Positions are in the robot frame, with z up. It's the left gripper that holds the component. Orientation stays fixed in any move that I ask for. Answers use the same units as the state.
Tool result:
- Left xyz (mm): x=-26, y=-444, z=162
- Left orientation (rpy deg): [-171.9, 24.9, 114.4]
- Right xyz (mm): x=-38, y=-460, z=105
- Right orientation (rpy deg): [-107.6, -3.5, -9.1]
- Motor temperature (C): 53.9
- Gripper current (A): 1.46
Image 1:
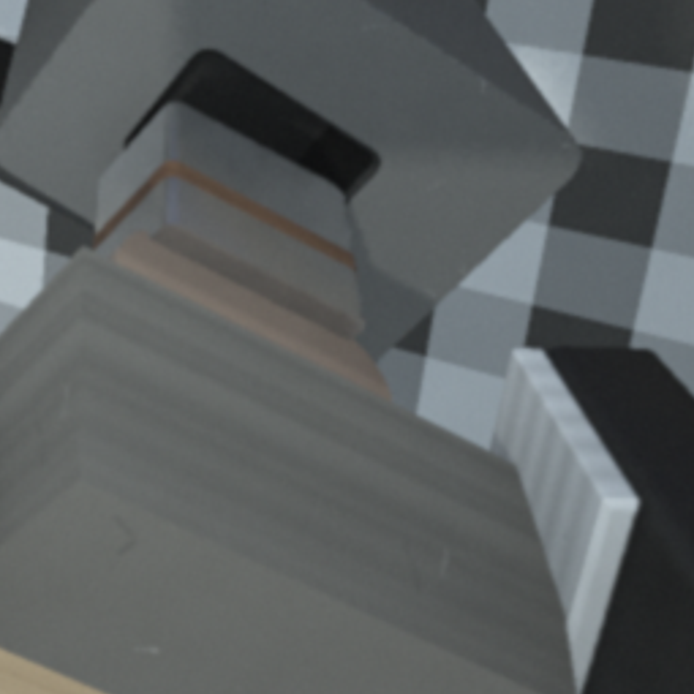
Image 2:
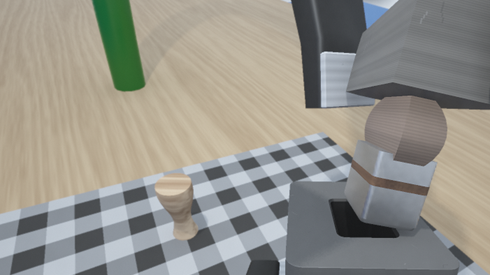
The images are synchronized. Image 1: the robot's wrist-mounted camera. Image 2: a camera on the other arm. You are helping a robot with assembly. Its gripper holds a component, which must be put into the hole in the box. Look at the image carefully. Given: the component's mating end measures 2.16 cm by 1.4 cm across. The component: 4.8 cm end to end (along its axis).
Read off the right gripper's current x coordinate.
-38
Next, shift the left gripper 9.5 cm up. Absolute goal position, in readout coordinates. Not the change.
x=-26, y=-444, z=257
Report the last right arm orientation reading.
[-107.6, -3.5, -9.1]
